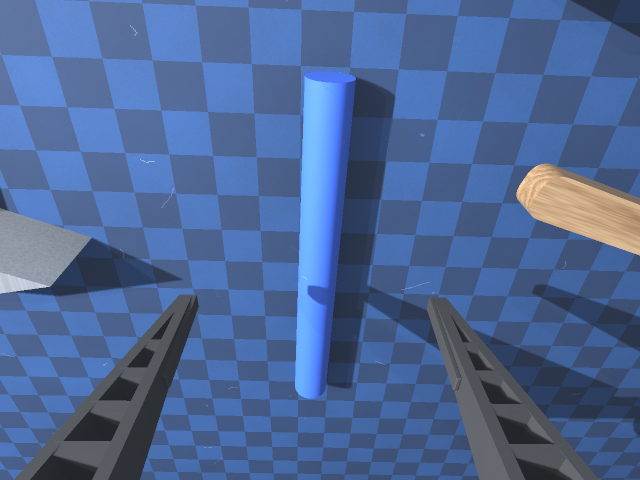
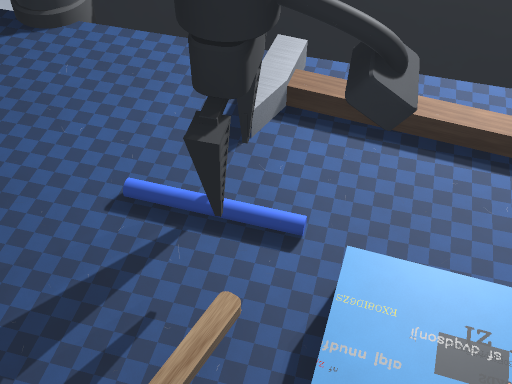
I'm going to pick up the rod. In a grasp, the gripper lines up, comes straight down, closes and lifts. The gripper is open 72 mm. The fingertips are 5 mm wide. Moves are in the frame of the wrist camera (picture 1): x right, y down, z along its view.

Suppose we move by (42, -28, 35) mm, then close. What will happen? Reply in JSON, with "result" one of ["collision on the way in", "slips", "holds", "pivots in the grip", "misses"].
{"result": "collision on the way in"}
